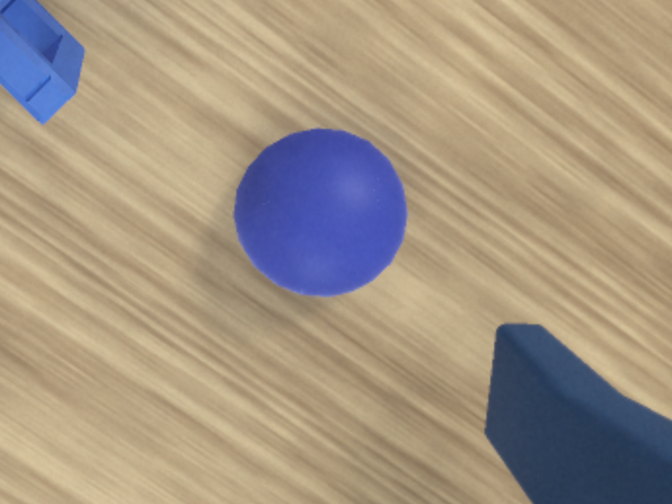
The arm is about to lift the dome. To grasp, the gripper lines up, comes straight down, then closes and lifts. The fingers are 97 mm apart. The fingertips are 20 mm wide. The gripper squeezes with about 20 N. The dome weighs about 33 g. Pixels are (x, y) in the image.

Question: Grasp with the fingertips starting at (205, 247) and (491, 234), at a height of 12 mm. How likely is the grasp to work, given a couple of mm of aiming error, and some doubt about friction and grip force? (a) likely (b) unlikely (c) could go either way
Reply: c
